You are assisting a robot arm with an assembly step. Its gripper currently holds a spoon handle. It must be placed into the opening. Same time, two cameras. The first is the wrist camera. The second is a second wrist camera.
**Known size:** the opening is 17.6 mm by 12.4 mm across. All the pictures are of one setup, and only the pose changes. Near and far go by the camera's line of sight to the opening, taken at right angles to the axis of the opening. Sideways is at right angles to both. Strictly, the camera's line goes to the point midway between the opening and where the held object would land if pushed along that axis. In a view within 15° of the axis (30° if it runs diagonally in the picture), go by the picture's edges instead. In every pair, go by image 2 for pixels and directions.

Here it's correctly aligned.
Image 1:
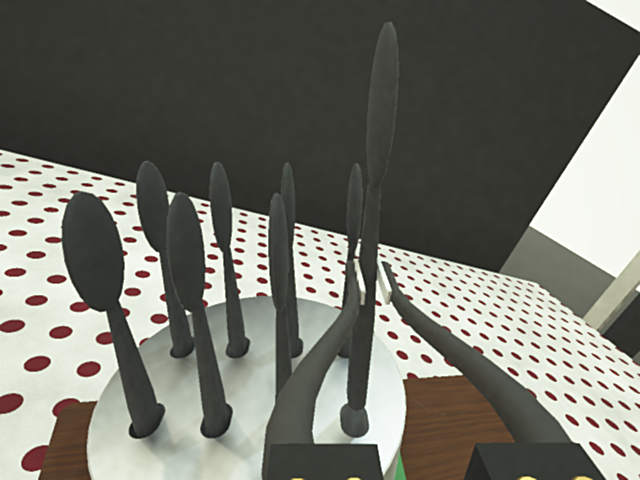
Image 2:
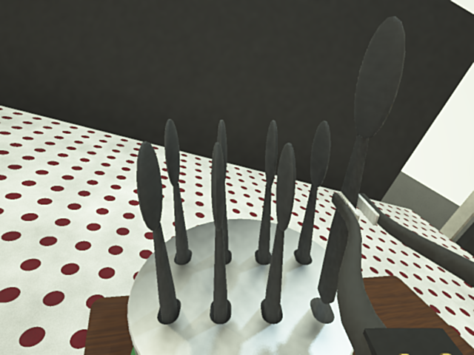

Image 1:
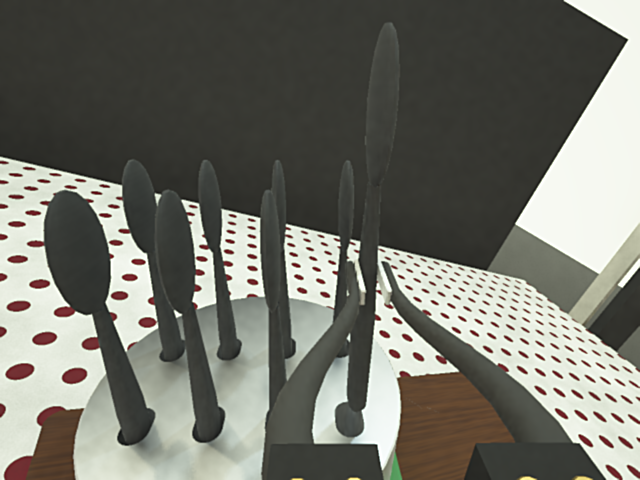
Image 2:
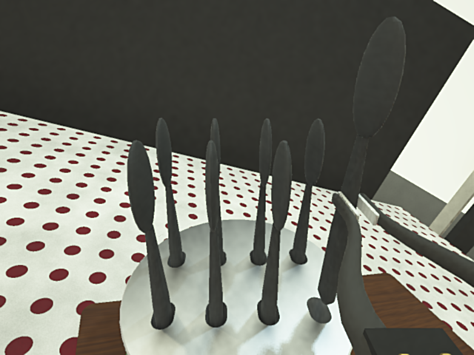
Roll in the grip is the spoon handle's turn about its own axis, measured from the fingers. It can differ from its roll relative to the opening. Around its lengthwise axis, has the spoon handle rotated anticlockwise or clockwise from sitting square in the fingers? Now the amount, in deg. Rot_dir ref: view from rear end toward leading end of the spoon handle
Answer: 1.9 degrees anticlockwise

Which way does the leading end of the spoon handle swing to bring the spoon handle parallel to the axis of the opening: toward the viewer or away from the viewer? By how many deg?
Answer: 0.1 degrees away

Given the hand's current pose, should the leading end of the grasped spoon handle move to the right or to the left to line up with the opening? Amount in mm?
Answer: 1.8 mm left

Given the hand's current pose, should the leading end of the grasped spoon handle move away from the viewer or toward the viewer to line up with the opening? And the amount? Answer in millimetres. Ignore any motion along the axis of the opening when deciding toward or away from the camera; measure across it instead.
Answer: 1.5 mm toward

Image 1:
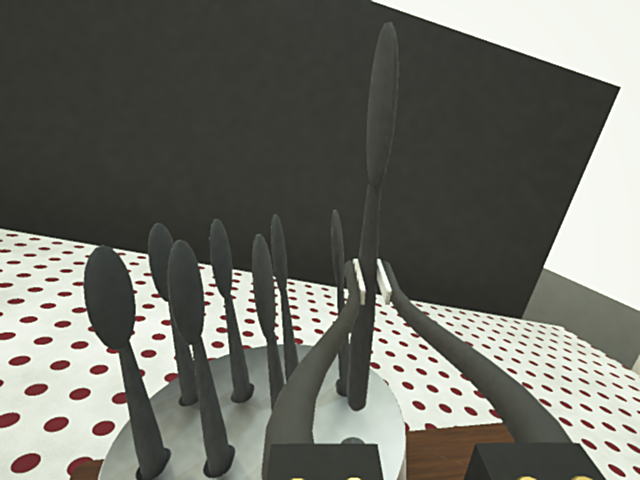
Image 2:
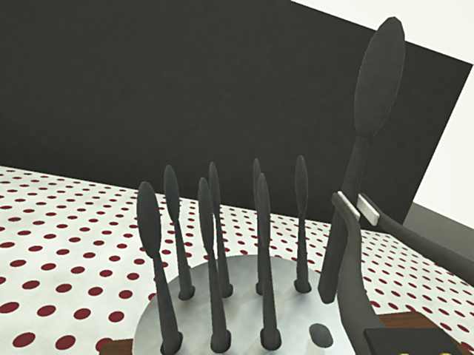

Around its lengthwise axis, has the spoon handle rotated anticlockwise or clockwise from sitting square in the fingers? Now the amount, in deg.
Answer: 0.0 degrees

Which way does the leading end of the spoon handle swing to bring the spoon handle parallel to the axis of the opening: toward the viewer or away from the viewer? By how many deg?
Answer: 8.8 degrees toward

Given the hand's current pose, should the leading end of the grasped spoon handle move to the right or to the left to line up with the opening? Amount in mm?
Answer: 1.9 mm left

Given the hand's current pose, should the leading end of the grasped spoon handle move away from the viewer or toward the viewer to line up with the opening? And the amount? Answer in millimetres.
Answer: 1.6 mm toward

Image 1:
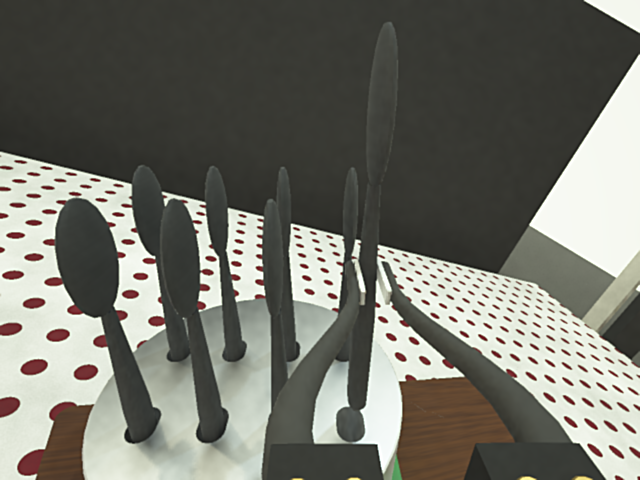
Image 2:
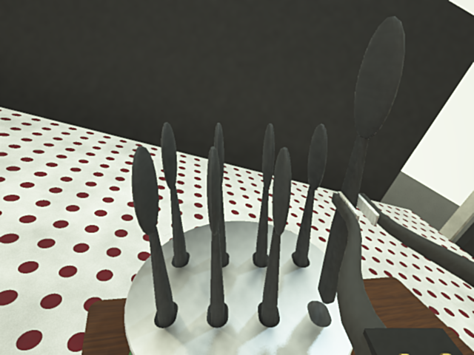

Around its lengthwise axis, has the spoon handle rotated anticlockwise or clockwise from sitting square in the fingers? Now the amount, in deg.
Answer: 0.0 degrees

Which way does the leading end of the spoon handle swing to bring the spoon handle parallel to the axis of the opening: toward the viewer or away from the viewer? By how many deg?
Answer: 0.0 degrees

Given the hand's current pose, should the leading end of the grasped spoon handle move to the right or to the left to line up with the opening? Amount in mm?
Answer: 1.2 mm left

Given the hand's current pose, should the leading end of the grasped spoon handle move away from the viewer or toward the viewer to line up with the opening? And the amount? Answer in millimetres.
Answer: 1.7 mm toward
